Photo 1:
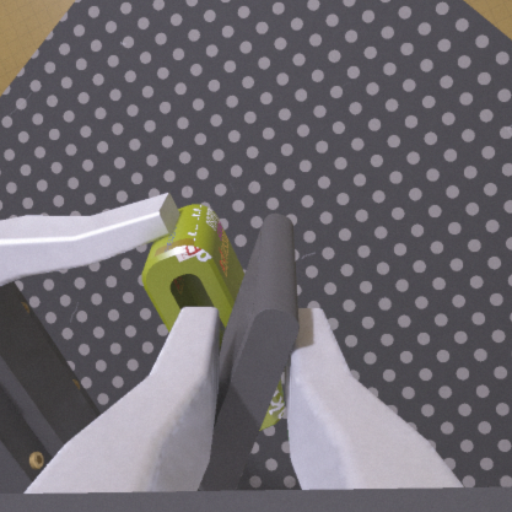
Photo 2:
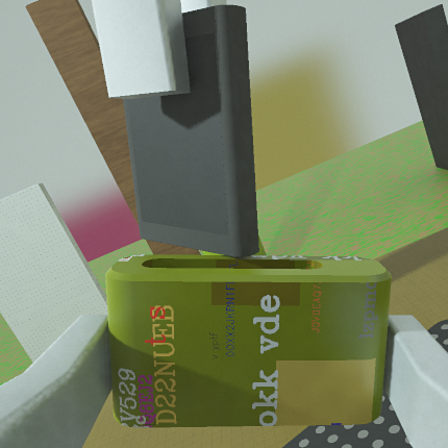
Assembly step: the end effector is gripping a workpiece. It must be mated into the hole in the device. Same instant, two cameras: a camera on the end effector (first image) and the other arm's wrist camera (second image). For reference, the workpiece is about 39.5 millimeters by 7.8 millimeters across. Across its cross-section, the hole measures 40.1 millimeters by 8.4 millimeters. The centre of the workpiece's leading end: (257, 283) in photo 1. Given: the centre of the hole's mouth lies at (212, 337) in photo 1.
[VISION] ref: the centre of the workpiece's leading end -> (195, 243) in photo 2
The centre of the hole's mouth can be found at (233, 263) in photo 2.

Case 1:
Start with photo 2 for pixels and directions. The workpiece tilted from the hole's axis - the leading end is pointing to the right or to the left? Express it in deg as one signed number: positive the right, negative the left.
4
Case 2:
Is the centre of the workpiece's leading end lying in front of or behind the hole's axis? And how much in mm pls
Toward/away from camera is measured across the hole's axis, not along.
17.9 mm behind
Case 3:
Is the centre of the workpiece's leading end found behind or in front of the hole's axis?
Behind
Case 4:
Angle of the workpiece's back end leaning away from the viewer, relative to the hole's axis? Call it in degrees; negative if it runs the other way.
-3
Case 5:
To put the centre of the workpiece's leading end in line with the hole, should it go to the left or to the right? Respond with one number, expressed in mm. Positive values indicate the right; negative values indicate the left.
9.0
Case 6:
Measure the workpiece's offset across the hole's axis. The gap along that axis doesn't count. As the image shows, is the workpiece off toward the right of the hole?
No
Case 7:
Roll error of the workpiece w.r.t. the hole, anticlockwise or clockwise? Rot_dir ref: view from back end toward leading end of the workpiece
Clockwise
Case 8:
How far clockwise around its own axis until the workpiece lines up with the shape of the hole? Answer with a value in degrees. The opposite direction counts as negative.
-41
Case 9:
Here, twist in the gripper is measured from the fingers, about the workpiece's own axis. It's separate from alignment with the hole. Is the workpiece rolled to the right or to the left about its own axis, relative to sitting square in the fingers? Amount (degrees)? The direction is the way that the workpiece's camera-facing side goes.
17° left
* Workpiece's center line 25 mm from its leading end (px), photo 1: (252, 330)
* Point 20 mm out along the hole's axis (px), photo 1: (209, 382)
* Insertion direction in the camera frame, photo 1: [-0.09, -0.36, 0.93]
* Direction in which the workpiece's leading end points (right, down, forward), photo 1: [-0.02, -0.32, 0.95]
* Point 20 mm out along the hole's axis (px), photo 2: (233, 173)
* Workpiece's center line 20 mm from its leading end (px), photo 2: (188, 165)
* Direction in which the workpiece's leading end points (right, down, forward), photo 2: [0.04, 0.96, 0.27]
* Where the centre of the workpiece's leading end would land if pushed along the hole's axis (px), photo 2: (195, 246)
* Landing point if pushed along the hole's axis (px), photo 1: (257, 282)
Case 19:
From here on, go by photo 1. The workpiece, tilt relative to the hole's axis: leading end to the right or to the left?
Right
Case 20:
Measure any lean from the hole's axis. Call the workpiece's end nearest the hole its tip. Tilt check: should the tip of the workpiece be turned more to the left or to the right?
left
